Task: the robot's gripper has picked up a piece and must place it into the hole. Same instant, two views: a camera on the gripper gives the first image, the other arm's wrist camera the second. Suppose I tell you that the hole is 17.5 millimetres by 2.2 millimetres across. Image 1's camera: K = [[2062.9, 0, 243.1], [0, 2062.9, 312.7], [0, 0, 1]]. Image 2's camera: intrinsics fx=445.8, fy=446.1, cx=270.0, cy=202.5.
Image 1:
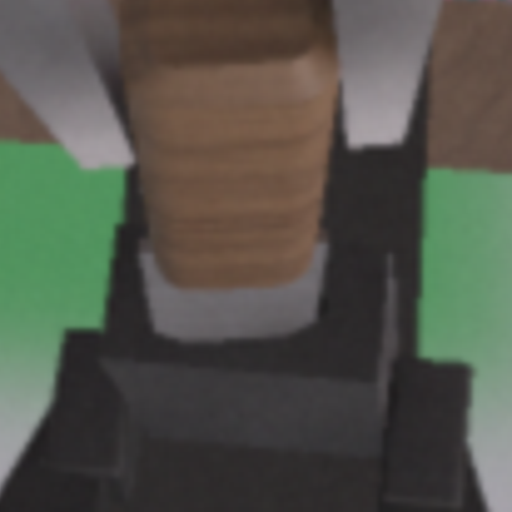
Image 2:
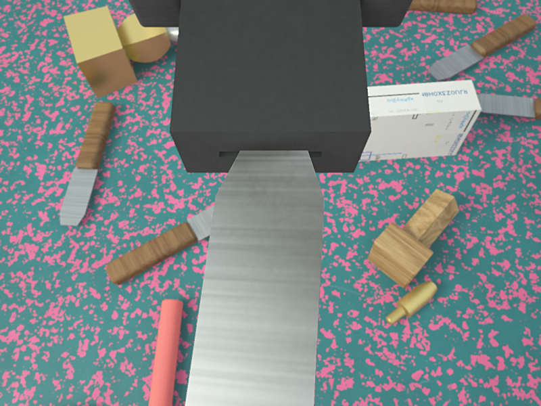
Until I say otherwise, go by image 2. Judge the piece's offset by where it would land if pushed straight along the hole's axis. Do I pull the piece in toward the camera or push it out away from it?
Push it out away from the camera, 4.2 mm.

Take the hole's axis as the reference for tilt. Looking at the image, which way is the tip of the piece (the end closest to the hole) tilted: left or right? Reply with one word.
right

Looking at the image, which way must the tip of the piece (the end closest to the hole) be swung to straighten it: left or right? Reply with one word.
left

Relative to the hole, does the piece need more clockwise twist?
Yes.

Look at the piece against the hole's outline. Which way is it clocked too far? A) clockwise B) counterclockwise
B
